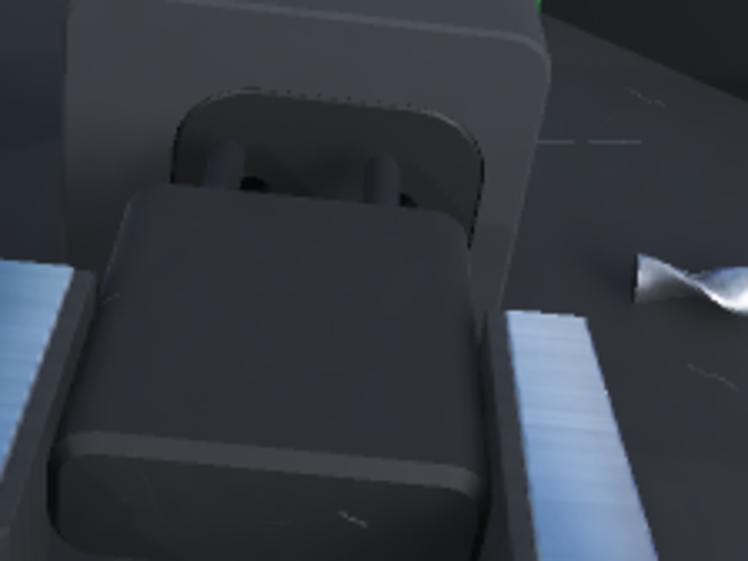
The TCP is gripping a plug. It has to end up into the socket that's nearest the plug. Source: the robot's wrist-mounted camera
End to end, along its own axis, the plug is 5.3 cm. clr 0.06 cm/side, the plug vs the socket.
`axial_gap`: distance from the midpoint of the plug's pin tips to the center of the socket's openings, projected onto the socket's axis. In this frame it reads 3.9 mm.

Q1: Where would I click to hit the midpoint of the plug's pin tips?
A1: (304, 159)
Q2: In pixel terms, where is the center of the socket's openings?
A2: (323, 202)
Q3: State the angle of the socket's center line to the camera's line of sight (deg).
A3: 36.7°
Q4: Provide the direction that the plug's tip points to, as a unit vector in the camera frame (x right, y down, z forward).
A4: [0.03, -0.46, 0.89]
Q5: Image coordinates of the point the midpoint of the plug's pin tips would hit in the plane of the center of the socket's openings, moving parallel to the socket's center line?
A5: (306, 141)
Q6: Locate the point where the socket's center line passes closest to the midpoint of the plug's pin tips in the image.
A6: (322, 221)
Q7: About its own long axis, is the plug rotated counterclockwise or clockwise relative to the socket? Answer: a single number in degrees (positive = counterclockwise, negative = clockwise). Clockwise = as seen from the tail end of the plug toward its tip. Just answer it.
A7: 0.6
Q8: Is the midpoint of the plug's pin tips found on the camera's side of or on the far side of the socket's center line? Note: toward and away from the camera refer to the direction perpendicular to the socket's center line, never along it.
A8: camera's side
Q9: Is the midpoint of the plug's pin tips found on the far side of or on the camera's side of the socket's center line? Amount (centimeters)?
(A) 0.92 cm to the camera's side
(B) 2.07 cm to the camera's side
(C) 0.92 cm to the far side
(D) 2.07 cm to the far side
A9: A
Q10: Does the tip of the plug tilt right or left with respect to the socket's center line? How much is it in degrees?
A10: right, 0.2°
